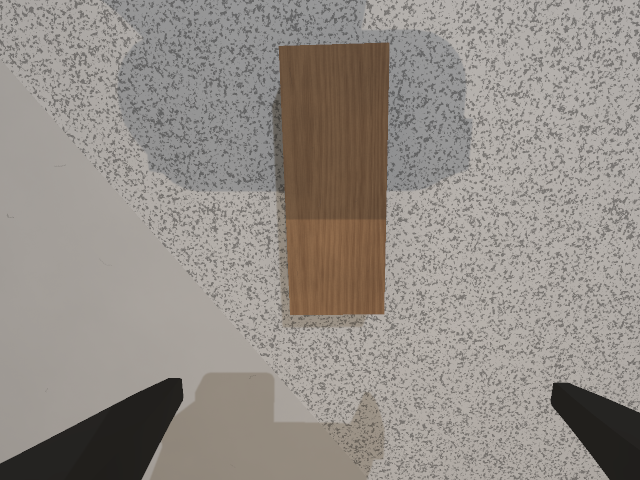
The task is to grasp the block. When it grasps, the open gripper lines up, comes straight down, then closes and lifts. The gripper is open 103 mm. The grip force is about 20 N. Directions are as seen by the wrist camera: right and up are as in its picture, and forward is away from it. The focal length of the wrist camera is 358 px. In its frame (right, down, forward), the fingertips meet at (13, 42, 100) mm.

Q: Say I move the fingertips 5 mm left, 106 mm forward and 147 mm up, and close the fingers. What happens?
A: It's held firmly, and lifts cleanly.
